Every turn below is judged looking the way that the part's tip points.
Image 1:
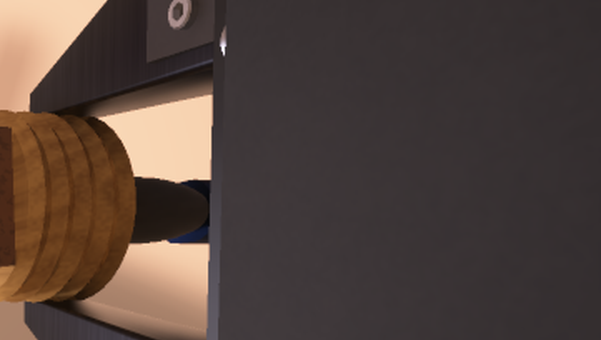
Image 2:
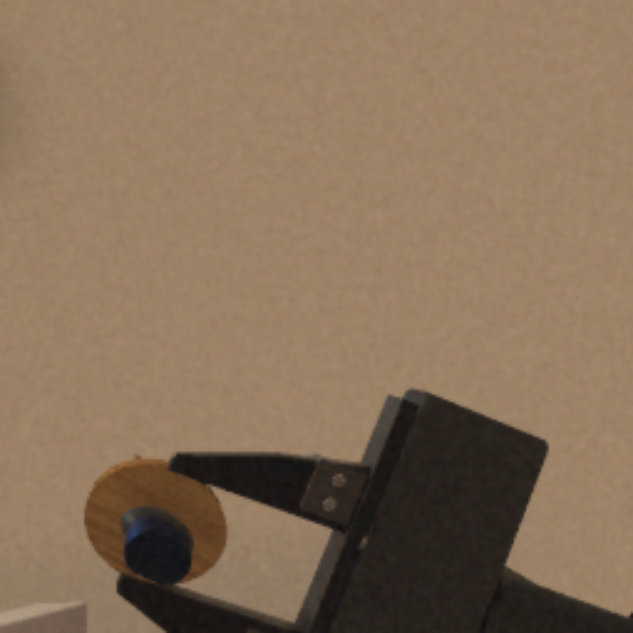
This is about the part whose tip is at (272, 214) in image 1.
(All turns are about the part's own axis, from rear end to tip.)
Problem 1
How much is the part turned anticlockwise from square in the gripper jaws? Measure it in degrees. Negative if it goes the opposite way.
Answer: 8
